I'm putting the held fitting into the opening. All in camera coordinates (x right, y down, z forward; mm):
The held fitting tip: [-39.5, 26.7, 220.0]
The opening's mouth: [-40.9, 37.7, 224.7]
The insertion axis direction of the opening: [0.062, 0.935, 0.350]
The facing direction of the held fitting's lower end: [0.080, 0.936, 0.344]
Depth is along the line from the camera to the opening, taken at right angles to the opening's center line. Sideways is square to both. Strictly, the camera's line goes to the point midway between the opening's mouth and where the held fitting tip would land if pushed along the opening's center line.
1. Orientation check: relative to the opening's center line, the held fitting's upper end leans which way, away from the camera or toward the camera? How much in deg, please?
1° away
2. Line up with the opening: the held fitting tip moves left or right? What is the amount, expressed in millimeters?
2 mm left
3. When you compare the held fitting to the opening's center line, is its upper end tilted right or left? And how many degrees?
1° left
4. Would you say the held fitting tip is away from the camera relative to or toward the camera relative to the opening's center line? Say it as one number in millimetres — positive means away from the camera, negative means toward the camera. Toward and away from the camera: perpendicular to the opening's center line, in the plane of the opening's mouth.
-1
